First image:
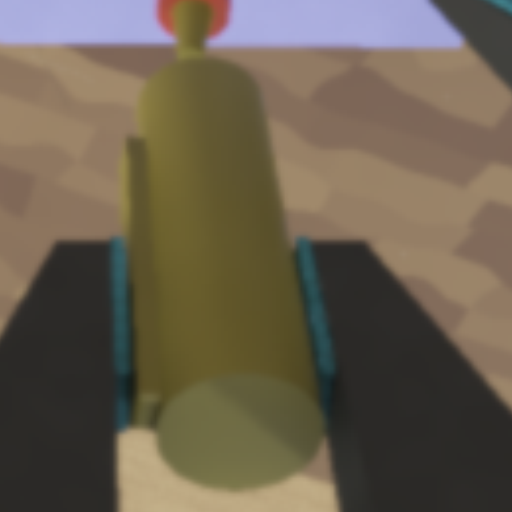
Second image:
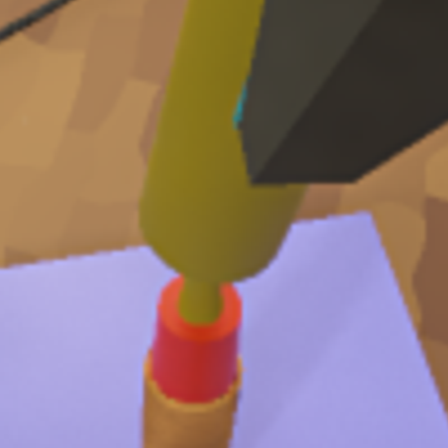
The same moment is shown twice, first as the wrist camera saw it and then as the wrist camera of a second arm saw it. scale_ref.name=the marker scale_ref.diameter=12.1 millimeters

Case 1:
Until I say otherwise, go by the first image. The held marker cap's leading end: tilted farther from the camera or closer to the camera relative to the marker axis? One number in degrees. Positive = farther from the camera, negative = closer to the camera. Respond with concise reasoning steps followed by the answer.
If it were straight, the held marker cap would be seen about 43° from end-on
It's seen about 37° from end-on
Its tail end leans 43 - 37 = 6° closer to the camera, so its leading end points farther from the camera
So: 6
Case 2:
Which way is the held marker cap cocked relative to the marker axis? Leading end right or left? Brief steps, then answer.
Leading end at (200, 108)
50 mm back along its center line: (235, 401)
If it were straight, that would be at (183, 433)
The difference has a component of 49.9 px right
At about 9.73 px/mm, that's 49.9 / 9.73 = 5.1 mm
Its tail end leans asin(5.1 / 50) = 6° that way, so its leading end points left
So: left
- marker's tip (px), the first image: (190, 58)
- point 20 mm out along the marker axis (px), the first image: (183, 161)
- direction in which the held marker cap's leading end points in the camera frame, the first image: [0.00, -0.51, 0.86]
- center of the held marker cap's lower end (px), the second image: (211, 220)
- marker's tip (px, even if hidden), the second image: (205, 260)
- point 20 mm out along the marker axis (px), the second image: (217, 146)
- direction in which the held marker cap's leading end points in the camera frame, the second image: [-0.17, 0.39, 0.91]
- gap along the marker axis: 9.7 mm
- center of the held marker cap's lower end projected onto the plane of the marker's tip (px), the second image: (206, 271)
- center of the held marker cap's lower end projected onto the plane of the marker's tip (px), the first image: (202, 60)
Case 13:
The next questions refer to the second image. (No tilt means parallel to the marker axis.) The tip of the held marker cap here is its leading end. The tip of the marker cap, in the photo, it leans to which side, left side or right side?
left
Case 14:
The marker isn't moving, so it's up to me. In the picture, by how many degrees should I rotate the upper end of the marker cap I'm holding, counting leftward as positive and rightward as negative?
7°
